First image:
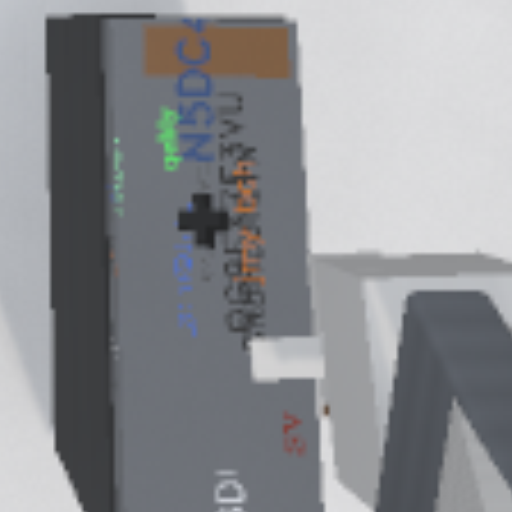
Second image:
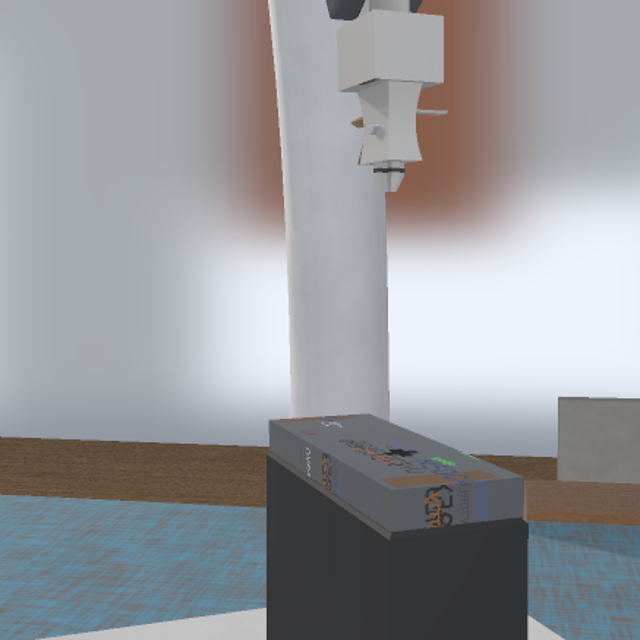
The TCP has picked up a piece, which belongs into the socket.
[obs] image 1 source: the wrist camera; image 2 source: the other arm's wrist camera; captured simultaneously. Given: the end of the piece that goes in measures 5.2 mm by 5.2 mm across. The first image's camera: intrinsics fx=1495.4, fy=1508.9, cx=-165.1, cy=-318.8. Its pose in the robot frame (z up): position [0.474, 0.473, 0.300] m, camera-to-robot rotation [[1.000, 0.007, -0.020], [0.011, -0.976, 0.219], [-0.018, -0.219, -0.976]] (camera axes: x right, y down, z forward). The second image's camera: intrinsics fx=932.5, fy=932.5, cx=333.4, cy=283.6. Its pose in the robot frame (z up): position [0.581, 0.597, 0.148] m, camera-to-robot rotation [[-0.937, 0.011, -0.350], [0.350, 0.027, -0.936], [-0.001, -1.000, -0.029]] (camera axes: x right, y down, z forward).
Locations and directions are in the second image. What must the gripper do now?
Twist the piece 3° clockwise, as seen from its tail end. Shift the piece 2.2 mm to the right and 2.1 mm toward the viewer. Then guide it straight in.
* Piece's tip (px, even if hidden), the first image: [333, 323]
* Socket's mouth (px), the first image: [203, 221]
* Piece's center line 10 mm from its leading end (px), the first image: [372, 344]
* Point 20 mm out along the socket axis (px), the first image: [246, 246]
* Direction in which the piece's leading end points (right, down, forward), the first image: [0.00, 0.24, 0.97]
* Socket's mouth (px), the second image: [401, 452]
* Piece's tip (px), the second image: [389, 191]
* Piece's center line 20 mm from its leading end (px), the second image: [388, 75]
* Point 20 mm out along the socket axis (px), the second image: [401, 337]
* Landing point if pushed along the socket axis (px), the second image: [388, 450]
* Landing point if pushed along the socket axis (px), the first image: [214, 246]
